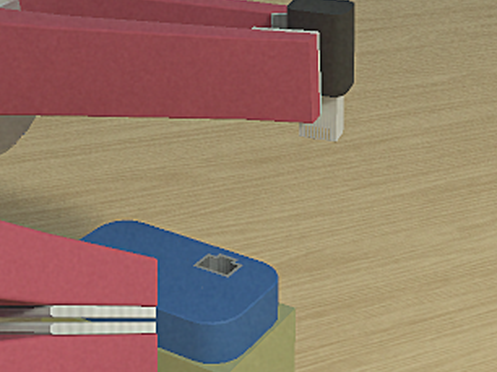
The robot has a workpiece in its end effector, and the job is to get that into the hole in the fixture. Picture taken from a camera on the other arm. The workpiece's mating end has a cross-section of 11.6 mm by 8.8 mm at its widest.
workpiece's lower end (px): (321, 134)
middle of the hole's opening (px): (218, 265)
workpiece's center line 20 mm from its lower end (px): (321, 70)
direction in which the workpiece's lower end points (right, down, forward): [-0.02, 0.80, 0.60]
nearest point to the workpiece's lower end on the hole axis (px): (212, 108)
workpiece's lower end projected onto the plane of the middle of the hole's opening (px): (314, 295)
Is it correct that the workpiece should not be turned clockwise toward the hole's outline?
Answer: No
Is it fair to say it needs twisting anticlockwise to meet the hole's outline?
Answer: No
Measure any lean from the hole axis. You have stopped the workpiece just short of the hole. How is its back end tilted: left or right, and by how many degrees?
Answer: Left, 2°
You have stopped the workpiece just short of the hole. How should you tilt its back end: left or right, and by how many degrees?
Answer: Right, 2°
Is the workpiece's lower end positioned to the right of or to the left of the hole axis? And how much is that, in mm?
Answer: right, 32.6 mm
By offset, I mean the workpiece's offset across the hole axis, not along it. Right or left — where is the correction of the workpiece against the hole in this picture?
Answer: Left
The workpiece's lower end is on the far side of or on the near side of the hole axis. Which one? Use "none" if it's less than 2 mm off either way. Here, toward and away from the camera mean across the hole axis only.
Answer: near side
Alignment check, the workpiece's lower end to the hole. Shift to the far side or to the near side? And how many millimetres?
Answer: far side, 18.3 mm
